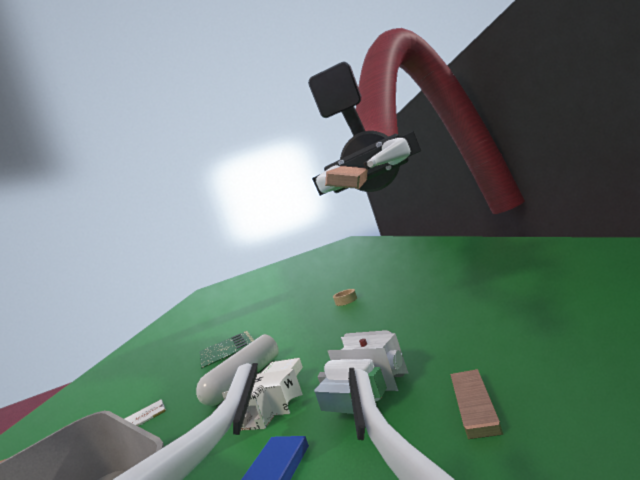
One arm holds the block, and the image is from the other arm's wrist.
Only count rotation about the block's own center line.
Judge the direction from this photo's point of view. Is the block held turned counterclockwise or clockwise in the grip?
Clockwise
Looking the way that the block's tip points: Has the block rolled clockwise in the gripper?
No
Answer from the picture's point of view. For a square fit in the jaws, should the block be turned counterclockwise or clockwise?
Counterclockwise
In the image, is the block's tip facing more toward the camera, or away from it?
Toward
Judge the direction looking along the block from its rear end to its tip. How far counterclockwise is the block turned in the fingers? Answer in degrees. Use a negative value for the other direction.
29.2
